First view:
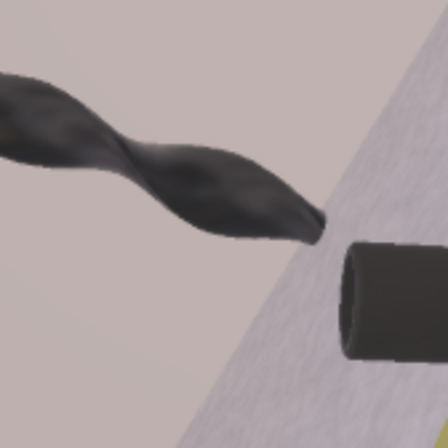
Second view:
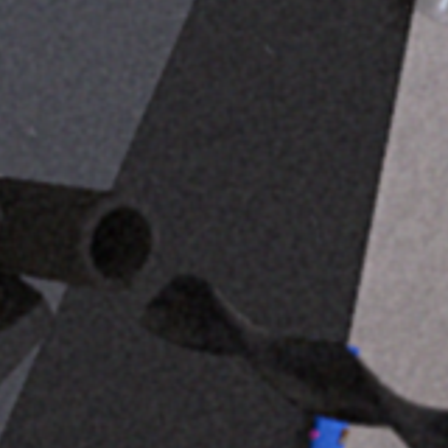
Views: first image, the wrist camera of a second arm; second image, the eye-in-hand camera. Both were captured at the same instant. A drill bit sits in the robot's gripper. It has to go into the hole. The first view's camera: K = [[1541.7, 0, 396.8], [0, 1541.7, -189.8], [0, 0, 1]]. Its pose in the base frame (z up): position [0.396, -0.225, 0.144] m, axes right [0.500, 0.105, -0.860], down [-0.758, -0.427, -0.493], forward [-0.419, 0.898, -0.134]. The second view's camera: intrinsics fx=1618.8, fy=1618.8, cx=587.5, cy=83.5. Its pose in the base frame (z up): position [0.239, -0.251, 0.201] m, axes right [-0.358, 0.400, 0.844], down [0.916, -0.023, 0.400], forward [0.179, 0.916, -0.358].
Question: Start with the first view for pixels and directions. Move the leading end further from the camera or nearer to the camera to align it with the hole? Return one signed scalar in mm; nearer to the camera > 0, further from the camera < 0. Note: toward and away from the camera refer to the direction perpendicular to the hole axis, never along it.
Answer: -1.8

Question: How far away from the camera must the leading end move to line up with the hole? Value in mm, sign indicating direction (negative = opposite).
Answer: 1.8

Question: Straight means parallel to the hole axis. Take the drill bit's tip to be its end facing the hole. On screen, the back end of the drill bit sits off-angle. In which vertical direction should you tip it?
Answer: Down

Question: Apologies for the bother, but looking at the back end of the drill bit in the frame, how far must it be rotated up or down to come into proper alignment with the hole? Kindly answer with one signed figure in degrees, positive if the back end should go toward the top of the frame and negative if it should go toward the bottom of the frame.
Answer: -16°

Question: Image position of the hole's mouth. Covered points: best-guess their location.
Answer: [347, 299]

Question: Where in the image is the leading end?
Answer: [316, 227]

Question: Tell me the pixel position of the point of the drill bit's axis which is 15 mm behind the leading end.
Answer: [162, 170]

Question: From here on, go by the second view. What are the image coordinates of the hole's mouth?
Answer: [121, 243]

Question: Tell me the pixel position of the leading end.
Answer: [164, 299]

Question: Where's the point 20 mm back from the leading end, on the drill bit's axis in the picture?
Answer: [315, 372]

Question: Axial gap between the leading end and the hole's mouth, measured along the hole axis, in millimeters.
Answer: 3.5 mm

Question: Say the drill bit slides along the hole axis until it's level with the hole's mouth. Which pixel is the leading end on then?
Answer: [143, 295]

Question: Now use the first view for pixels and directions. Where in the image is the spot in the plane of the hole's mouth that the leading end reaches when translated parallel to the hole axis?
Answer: [354, 229]

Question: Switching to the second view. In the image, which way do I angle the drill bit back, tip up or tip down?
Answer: Tip down
